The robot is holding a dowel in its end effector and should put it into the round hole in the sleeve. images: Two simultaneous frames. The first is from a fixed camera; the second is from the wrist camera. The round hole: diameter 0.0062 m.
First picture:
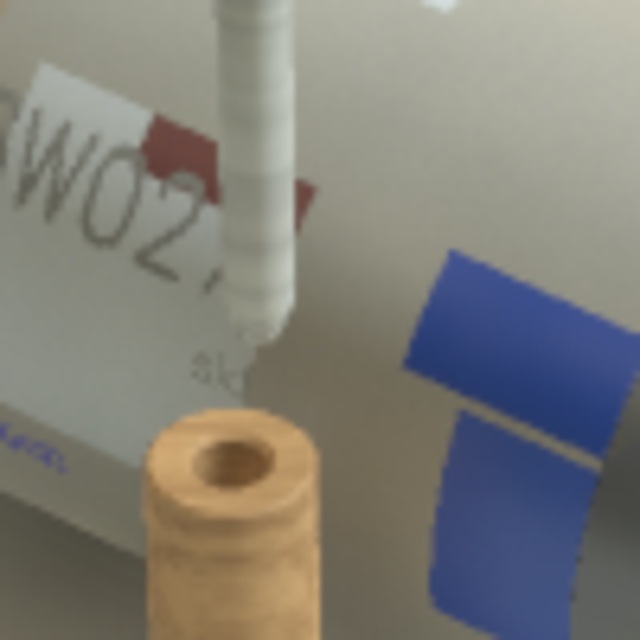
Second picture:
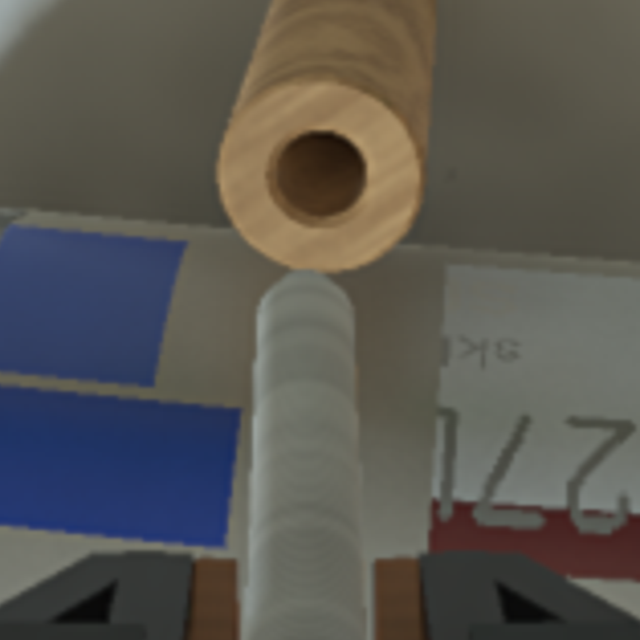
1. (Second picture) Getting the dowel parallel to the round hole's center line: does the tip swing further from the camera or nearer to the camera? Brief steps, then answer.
If it were straight, the dowel would be seen about 22° from end-on
It's seen about 28° from end-on
Its rear end leans 28 - 22 = 6° further from the camera, so its tip points nearer to the camera
Final answer: further

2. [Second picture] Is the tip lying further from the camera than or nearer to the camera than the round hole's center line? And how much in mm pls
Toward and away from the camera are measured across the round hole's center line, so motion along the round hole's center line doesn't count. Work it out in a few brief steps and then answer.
The second picture: tip at (305, 291), round hole at (321, 176)
The first picture: tip at (259, 331), round hole at (230, 459)
Let g be the gap along the axis, d the offset away from the second picture's camera, and s the offset to the right in the second picture
s ≈ 0.5 mm
In the second picture it looks 7.2 mm out along the axis: 0.32 g + 0.95 d = 7.2
In the first picture it looks 10.2 mm out along the axis: 0.77 g + 0.45 d + 0.45 s = 10.2
Solving: g = 10.6 mm, d = 4.0 mm
Final answer: further, 4.0 mm
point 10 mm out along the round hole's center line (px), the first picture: (228, 363)
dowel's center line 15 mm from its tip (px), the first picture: (256, 169)
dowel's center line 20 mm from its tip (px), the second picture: (305, 460)
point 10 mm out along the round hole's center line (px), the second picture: (310, 227)
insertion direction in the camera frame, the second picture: [0.03, -0.22, 0.98]
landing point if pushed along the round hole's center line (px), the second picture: (316, 233)
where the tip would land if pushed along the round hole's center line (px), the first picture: (261, 434)

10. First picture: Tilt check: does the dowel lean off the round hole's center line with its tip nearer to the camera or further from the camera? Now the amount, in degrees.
nearer, 8 degrees

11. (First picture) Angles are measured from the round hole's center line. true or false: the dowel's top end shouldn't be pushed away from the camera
true

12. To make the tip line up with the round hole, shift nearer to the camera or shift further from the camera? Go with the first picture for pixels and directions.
nearer

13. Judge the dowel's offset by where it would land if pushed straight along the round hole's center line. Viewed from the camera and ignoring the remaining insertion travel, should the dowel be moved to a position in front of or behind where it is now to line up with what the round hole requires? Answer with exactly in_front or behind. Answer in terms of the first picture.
in_front
